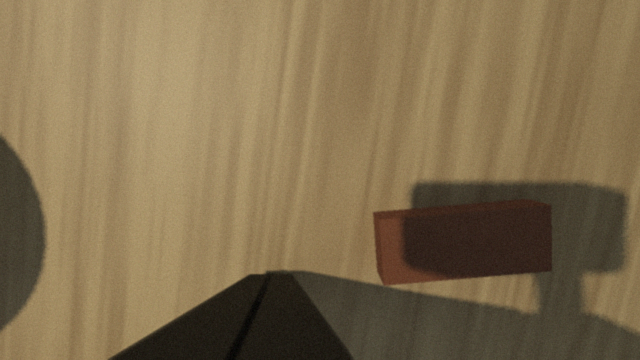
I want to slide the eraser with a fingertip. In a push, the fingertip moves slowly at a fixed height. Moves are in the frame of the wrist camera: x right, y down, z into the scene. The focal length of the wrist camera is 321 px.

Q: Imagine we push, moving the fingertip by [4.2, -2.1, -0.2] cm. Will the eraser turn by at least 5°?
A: Yes.

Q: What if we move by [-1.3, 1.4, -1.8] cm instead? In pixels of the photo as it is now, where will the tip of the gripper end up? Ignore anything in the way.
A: [217, 353]

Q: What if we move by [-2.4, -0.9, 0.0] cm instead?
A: [203, 261]
